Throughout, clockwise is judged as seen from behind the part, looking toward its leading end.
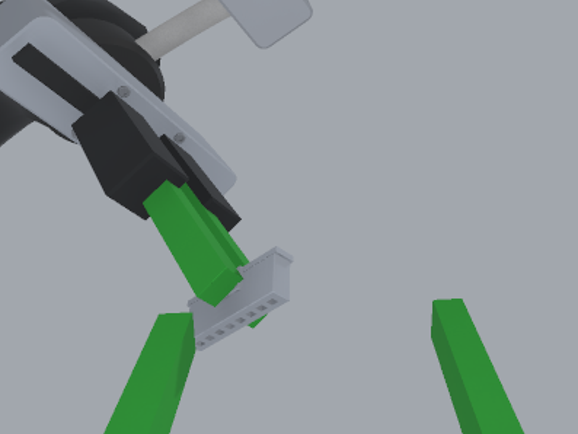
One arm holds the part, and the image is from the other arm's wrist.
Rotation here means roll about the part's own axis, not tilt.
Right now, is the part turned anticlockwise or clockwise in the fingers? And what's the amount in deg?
Clockwise, 11°
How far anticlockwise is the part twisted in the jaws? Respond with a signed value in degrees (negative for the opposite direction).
-11
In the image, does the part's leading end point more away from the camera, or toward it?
Toward
